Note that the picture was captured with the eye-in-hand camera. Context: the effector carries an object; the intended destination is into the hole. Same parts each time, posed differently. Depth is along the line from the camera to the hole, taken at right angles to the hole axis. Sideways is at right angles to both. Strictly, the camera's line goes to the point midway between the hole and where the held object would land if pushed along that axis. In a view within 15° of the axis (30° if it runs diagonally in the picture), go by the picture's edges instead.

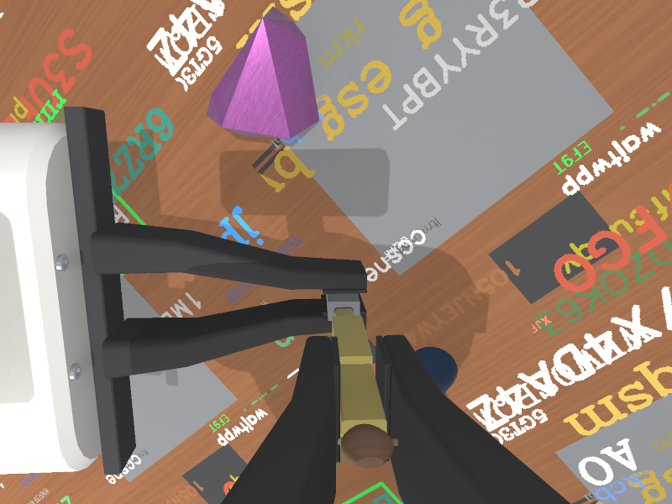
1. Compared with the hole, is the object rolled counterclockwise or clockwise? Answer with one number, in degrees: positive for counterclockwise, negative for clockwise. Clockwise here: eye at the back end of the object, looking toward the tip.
0
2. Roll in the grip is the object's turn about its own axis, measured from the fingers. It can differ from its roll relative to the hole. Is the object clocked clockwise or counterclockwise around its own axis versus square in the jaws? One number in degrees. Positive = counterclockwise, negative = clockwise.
0
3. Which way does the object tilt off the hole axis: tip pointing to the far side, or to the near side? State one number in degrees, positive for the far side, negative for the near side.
0
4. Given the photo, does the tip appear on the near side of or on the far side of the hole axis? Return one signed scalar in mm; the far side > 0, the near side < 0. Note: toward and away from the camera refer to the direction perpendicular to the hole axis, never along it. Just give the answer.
0.0

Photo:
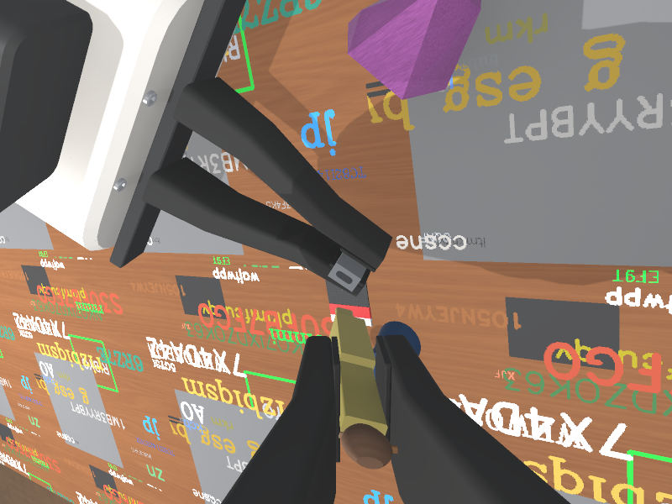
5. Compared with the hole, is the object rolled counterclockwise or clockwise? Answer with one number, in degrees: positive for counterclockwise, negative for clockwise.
16
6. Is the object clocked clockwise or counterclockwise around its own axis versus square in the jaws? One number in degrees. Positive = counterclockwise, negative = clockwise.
-16
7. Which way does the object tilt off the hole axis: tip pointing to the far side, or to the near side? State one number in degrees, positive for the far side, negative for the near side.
19
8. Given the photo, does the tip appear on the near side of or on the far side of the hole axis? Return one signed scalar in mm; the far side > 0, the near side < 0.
1.8

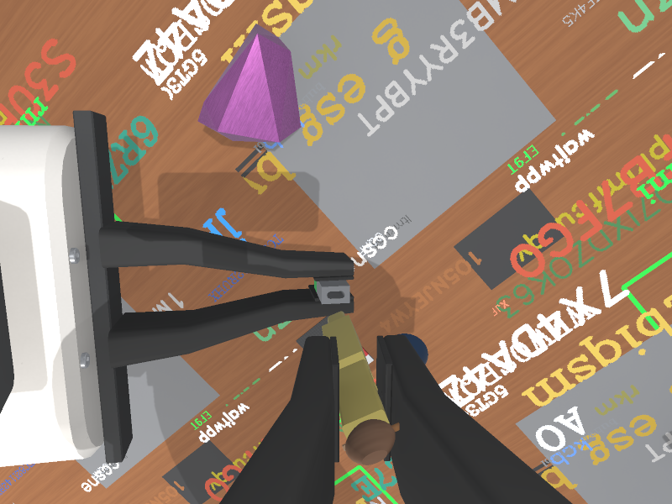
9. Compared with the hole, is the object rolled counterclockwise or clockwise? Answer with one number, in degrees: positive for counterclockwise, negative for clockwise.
23
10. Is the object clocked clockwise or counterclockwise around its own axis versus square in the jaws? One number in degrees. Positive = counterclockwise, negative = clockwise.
23
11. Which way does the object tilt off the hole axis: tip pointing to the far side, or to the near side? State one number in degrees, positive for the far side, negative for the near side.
2
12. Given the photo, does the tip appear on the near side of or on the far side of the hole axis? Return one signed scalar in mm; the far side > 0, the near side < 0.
0.4

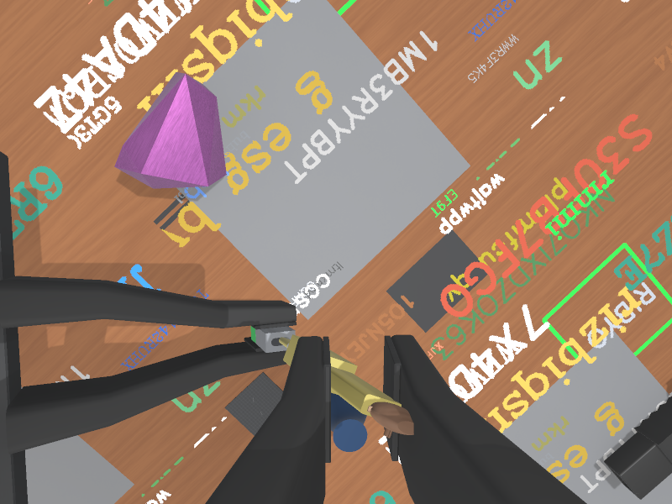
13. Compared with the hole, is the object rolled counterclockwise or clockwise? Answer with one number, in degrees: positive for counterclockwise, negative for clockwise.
-24
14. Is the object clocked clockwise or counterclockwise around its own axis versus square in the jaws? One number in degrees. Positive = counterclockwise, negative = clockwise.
-22
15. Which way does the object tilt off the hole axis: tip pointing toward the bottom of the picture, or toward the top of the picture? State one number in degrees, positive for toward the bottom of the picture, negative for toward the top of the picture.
0
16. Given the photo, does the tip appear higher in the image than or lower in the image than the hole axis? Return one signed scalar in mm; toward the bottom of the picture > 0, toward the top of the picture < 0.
-1.3

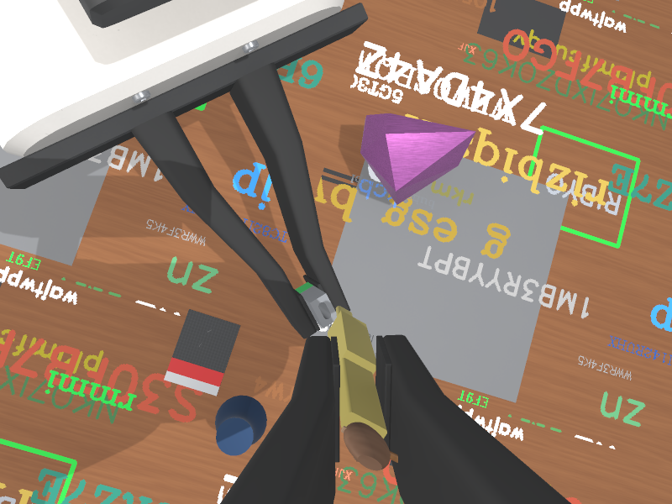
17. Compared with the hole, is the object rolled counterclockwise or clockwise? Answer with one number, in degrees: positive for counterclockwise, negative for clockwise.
32
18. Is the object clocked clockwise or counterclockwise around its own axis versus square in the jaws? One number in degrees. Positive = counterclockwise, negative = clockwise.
-31
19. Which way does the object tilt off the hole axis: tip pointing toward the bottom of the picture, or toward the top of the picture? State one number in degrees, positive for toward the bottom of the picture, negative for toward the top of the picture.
-6
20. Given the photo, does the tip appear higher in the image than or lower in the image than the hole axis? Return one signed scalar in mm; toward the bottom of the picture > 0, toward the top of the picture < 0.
-1.8

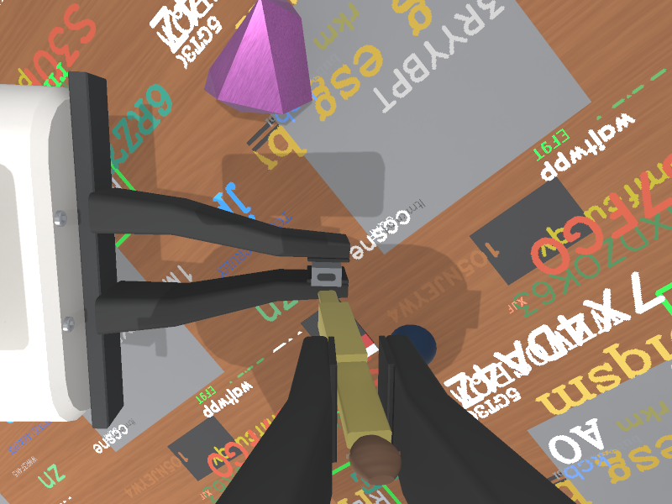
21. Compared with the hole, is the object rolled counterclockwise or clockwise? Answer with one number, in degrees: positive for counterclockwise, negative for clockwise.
1
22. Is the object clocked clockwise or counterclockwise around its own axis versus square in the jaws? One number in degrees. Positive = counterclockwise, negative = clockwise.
-2
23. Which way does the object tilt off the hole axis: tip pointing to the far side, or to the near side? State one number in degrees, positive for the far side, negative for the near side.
-8
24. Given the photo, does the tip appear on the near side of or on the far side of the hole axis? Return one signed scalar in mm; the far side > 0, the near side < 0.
2.0

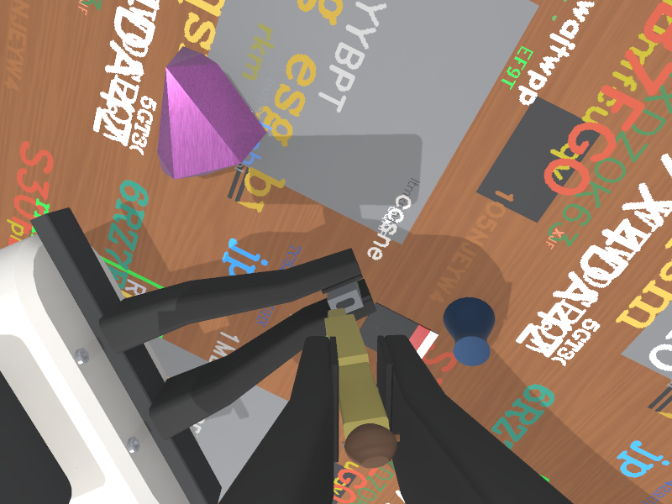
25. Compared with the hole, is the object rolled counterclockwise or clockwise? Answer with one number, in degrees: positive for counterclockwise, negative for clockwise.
-15
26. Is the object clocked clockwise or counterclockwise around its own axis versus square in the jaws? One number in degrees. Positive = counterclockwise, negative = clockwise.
8
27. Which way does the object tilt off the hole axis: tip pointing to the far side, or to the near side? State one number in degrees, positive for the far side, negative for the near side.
1
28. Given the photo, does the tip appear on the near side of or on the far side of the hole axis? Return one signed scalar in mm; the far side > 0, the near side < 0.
1.1

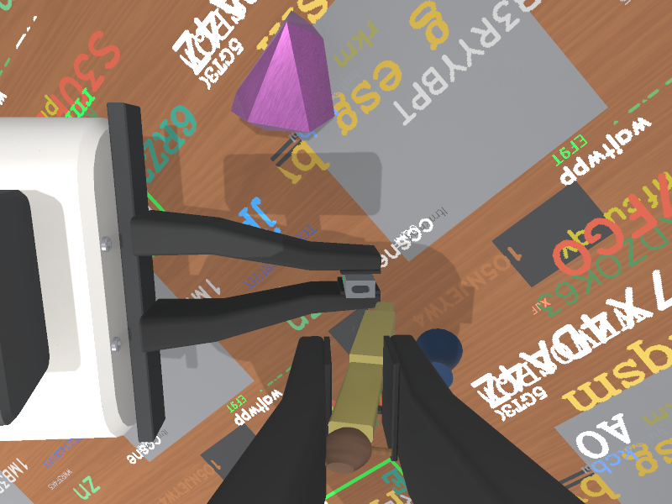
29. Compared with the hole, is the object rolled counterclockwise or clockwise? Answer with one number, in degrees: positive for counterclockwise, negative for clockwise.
0
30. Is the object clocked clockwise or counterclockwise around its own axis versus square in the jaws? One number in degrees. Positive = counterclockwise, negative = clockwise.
0
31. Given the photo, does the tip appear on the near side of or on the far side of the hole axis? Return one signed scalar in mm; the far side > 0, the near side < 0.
2.3
